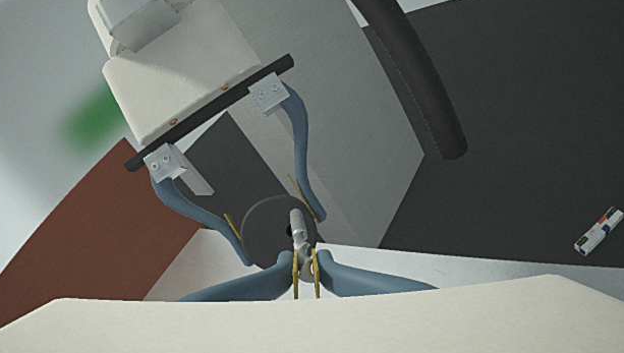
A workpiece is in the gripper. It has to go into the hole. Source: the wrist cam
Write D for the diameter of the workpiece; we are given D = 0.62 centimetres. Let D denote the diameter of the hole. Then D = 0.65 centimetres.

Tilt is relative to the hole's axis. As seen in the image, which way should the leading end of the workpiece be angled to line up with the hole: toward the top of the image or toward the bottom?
bottom
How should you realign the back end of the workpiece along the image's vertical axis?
Tilt it up
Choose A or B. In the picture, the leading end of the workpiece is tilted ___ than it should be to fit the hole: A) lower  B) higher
B
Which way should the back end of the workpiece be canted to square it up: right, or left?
It should be canted left.
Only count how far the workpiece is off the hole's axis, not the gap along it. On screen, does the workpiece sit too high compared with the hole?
Yes
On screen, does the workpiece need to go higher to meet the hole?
No
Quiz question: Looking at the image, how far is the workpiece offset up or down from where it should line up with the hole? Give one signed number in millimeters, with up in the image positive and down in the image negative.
+8 mm
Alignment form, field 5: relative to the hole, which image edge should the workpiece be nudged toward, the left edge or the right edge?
Left edge
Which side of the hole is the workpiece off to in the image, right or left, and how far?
Right, 2 mm
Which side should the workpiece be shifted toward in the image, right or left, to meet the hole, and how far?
Left, 2 mm
